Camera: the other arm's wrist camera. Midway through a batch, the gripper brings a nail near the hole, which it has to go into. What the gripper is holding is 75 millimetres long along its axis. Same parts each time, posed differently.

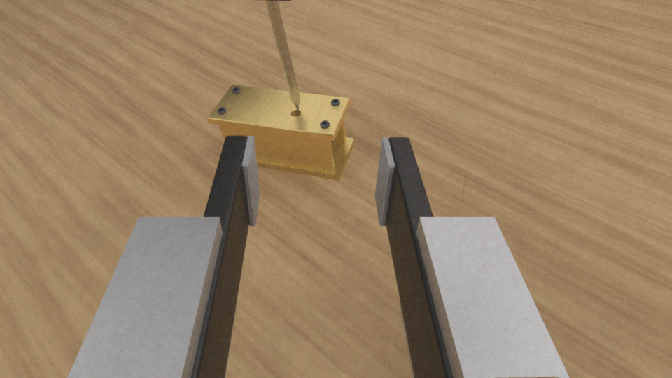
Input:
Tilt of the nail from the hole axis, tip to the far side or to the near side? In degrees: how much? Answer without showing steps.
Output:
Near side, 1 degree

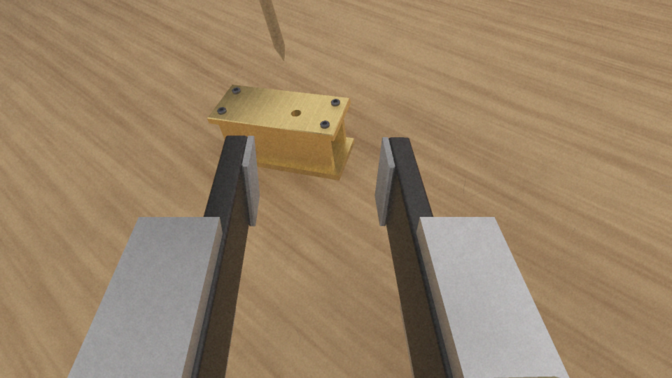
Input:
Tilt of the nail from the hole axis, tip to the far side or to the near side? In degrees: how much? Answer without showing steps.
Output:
Near side, 2 degrees

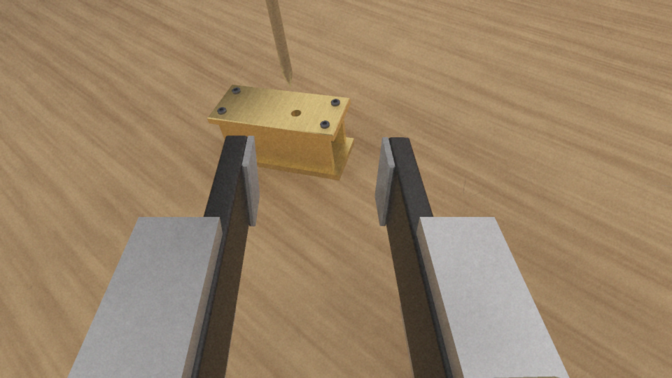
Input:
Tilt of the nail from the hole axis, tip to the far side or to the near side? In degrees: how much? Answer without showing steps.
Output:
0 degrees

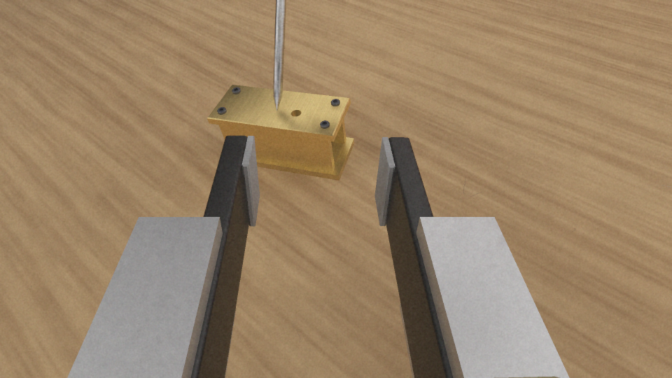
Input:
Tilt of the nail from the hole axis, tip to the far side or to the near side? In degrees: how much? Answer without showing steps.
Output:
Near side, 28 degrees
